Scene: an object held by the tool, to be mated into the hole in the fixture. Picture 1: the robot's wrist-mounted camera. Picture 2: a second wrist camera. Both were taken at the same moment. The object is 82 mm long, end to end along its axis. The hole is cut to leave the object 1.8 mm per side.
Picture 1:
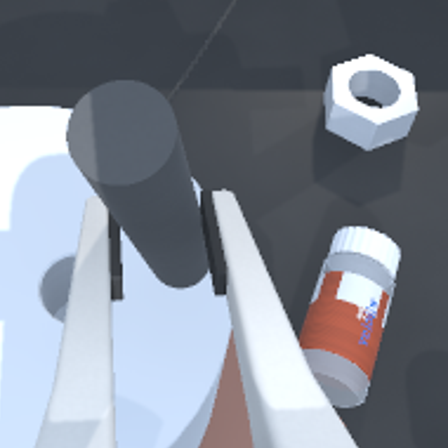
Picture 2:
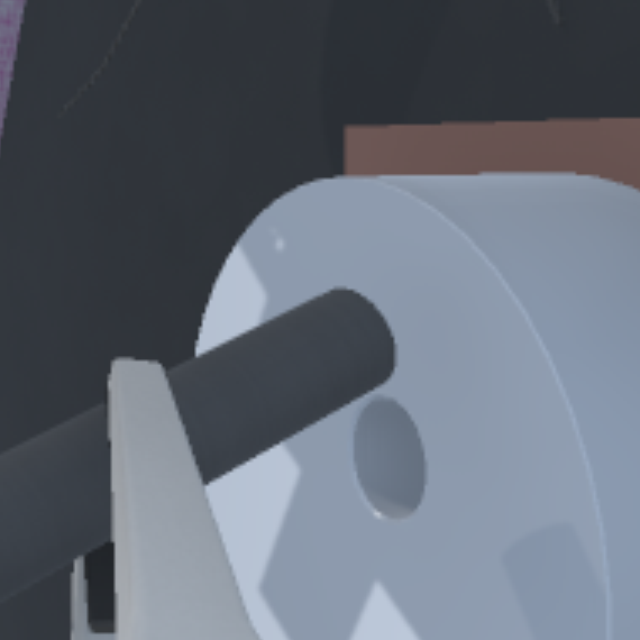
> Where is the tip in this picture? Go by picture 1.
(180, 256)

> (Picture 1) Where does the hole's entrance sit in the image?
(77, 287)

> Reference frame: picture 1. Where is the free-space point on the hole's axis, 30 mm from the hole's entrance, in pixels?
(69, 219)

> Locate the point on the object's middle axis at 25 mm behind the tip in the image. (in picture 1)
(168, 232)

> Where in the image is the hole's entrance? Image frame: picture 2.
(384, 459)

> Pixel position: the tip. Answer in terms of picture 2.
(354, 337)

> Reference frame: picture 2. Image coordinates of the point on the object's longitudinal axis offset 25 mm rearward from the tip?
(208, 415)

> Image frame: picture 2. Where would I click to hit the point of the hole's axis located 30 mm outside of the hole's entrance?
(198, 481)

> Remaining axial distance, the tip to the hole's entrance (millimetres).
13.7 mm

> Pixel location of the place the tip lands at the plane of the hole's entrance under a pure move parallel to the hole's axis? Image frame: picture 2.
(441, 331)

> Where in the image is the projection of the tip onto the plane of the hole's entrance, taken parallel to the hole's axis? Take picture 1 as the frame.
(177, 285)

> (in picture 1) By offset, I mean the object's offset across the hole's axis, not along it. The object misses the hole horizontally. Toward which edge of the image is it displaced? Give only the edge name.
right

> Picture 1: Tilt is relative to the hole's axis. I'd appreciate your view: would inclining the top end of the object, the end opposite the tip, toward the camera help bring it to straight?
No

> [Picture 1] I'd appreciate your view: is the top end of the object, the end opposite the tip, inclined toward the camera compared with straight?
Yes

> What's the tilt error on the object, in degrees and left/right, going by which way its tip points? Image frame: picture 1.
8.6° right

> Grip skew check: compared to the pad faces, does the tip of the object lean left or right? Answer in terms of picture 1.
right

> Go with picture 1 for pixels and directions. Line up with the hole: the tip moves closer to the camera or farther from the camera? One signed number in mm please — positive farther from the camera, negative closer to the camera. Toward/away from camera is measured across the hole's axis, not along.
-0.2

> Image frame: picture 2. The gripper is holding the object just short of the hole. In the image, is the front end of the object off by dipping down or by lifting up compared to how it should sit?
up

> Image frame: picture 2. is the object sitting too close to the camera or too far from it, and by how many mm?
too close to the camera, 16.3 mm

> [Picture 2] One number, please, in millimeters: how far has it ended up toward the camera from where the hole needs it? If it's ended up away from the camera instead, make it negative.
+16.3 mm
